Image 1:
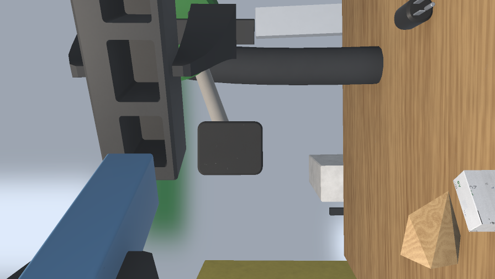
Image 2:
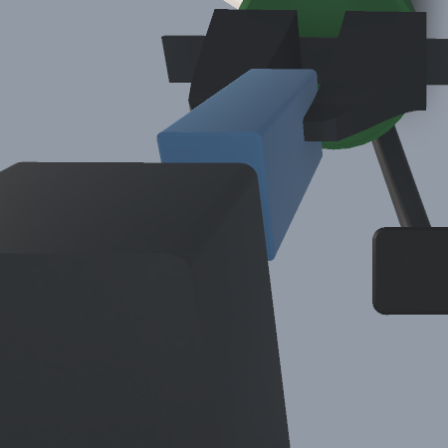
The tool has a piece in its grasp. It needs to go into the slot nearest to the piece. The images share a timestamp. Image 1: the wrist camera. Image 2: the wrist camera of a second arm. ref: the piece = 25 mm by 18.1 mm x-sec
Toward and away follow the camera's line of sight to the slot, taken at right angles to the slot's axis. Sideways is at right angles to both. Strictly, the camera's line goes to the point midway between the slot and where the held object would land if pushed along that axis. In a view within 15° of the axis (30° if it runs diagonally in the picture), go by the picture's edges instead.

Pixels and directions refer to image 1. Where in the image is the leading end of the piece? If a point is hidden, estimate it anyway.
[134, 179]

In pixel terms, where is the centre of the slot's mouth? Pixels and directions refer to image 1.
[143, 142]

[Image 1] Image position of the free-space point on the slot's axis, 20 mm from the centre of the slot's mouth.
[131, 164]

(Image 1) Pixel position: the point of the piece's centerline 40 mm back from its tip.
[98, 251]

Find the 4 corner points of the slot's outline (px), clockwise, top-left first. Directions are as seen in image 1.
[118, 115], [162, 116], [167, 167], [126, 167]

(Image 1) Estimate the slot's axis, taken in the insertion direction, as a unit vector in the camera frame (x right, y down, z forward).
[-0.02, -0.44, 0.90]

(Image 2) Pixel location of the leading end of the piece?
[217, 200]

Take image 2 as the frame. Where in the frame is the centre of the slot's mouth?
[186, 288]

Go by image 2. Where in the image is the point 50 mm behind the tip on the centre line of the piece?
[275, 130]

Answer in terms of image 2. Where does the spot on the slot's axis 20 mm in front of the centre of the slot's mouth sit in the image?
[222, 236]

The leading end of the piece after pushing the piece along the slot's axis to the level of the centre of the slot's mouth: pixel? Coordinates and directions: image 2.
[179, 248]

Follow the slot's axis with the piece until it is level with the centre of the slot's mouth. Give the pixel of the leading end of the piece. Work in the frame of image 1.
[146, 156]

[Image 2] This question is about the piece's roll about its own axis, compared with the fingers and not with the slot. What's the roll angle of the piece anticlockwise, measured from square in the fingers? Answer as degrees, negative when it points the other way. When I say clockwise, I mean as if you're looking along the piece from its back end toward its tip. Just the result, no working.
0

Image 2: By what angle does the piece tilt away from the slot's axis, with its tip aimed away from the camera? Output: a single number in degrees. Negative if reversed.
0

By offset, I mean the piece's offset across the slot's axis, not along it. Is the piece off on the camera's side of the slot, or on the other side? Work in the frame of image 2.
the camera's side

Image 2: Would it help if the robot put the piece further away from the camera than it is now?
Yes

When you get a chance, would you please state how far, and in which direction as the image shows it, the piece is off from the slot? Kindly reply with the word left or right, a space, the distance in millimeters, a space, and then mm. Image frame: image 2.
left 4.3 mm

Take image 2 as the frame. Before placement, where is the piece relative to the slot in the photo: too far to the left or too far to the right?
It's too far to the left.
